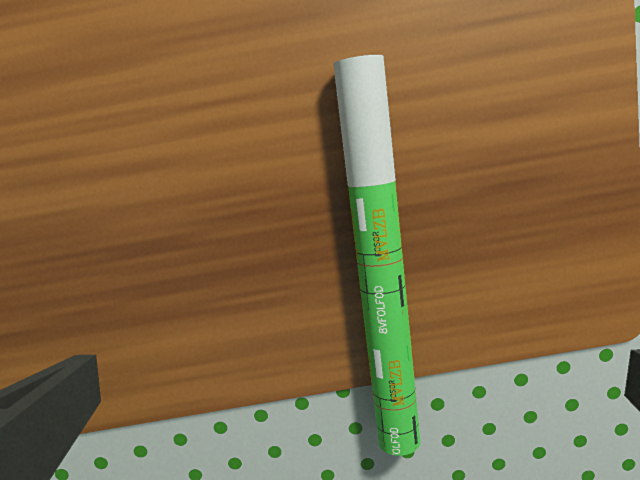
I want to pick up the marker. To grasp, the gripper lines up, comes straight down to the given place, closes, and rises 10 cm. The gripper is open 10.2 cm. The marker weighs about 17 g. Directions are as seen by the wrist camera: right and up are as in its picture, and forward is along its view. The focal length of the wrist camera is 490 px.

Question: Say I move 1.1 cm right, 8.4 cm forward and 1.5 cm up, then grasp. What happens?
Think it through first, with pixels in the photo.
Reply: Open fingertips: (232, 270) and (512, 268)
Their height above the table: 0.3 cm
Way in: clear.
The fingers overlap it by 1.3 cm from their tips.
Width at the pads: 1.6 cm
Once gripped, the pads press on it head-on.
Weight: about 17 g
Center of mass: (380, 266), 0.2 cm horizontally from the middle of where it's gripped
The pads can hold that.
Answer: It's held firmly, and lifts cleanly.
